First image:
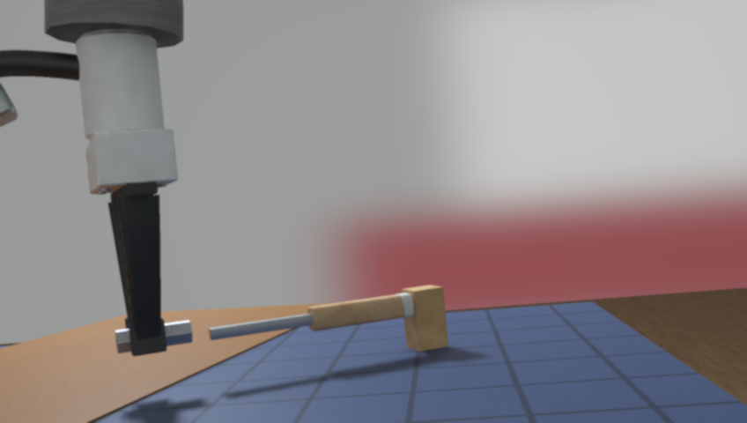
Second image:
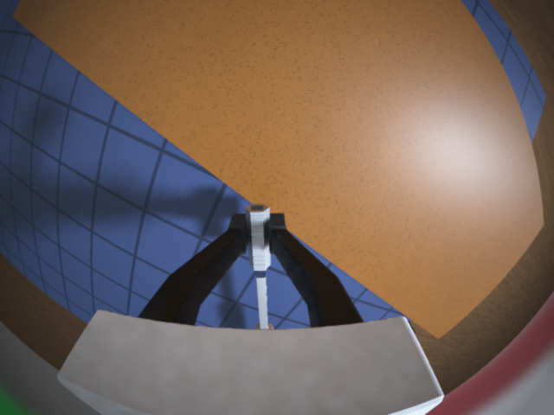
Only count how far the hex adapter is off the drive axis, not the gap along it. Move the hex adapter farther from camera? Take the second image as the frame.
Yes

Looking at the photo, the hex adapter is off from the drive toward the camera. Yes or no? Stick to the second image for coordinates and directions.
Yes

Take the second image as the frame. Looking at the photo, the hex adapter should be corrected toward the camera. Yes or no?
No
